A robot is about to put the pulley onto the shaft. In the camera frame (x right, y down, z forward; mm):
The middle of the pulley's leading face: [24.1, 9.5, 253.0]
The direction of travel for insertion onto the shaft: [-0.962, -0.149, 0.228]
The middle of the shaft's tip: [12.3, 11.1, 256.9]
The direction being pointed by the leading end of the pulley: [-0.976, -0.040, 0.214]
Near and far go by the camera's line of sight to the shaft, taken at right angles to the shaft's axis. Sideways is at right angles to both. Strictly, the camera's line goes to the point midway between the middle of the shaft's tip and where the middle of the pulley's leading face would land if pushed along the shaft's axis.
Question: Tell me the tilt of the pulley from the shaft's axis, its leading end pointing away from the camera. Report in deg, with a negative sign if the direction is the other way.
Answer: -1
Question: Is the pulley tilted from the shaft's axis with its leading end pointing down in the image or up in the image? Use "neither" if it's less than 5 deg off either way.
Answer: down
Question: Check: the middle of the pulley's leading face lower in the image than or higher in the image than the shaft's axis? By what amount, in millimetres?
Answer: higher, 3 mm
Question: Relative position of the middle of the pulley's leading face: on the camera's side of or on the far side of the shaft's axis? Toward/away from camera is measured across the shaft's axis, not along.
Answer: camera's side
